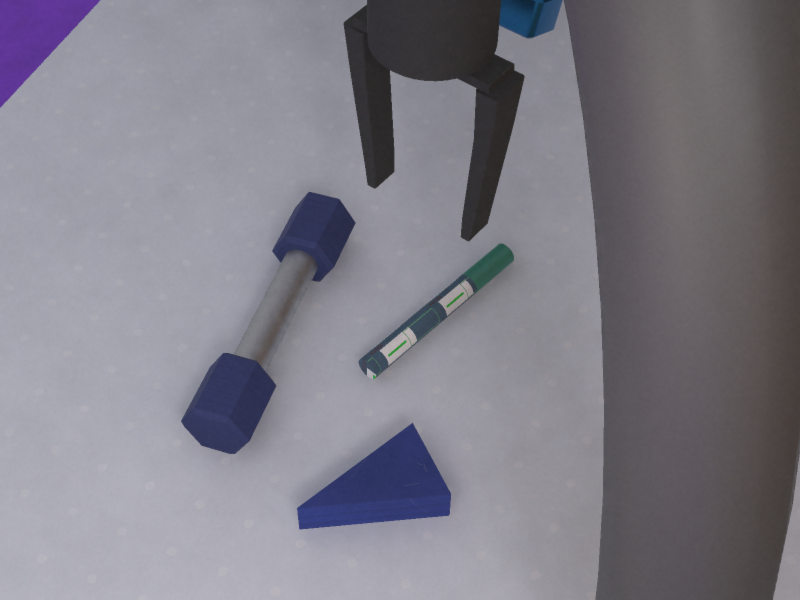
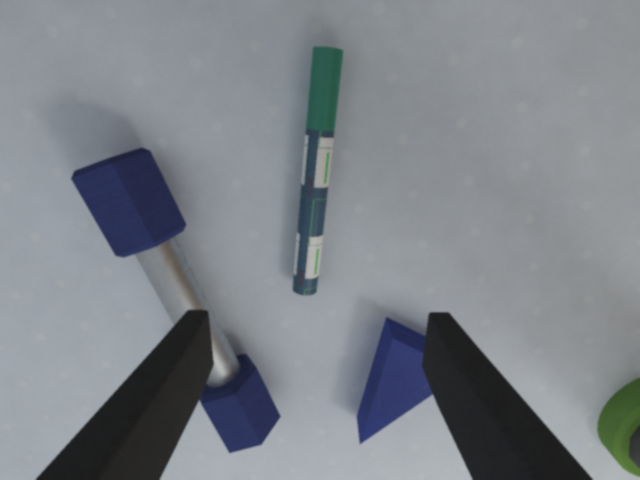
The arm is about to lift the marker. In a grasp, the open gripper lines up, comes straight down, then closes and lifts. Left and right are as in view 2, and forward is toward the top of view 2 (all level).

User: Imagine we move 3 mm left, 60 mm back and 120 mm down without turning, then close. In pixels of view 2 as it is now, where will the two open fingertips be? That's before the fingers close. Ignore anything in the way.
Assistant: [267, 307] and [363, 308]

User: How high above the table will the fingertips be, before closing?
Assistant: 10 mm

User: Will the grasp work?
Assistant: No.

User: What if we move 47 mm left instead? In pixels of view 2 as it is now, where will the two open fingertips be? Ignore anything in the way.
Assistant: [53, 338] and [267, 340]

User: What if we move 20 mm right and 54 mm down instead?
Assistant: [292, 264] and [439, 266]
